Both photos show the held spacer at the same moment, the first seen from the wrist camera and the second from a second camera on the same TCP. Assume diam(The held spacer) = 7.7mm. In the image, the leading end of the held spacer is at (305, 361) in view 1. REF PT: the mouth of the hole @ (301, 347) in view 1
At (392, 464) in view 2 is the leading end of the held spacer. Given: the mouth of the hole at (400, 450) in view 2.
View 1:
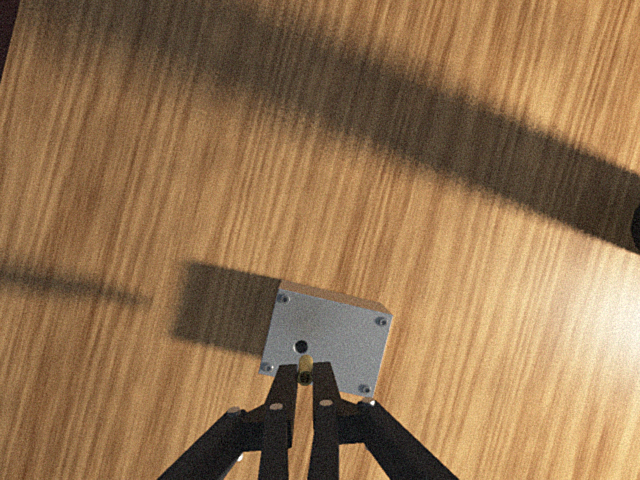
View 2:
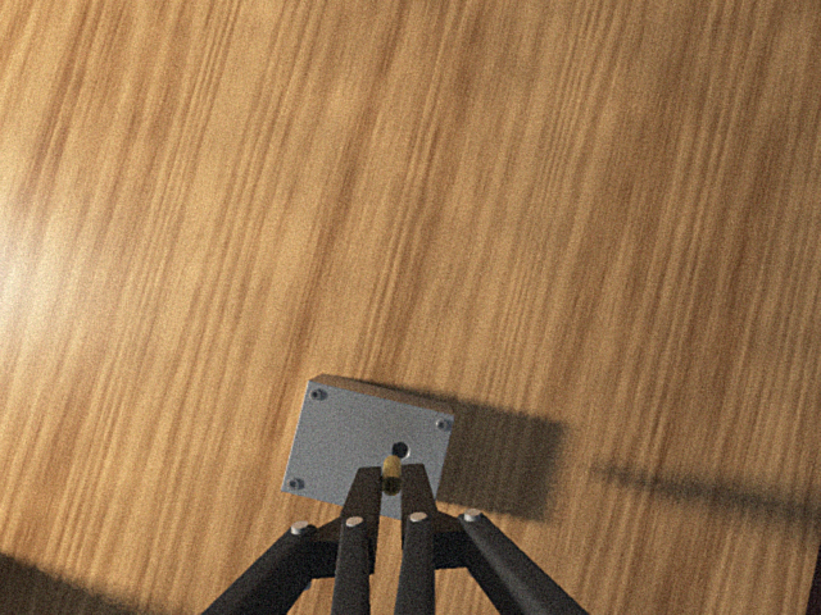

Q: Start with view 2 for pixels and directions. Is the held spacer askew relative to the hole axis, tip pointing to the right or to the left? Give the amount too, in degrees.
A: left, 1 deg

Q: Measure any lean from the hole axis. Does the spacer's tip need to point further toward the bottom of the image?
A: Yes

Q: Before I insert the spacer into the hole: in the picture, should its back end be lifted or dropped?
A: Lifted

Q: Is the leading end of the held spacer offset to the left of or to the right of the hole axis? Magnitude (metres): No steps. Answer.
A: left, 0.0030 m

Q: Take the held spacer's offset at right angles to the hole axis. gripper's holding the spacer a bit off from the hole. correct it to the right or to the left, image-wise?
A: to the right

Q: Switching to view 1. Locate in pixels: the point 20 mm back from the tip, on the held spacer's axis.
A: (305, 375)

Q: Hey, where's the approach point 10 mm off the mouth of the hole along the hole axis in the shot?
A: (300, 352)

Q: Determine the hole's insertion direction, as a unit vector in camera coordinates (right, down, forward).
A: [-0.04, -0.03, 1.00]

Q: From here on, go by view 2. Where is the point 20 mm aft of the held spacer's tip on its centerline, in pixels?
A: (391, 481)

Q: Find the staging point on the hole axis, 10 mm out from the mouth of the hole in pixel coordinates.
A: (400, 456)

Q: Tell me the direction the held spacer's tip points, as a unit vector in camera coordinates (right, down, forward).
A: [-0.02, 0.01, 1.00]

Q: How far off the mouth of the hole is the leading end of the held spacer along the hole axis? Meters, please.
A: 0.0226 m

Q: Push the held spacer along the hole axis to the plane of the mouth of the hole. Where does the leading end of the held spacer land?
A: (394, 450)

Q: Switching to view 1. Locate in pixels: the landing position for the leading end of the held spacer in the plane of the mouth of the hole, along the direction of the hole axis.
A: (305, 347)
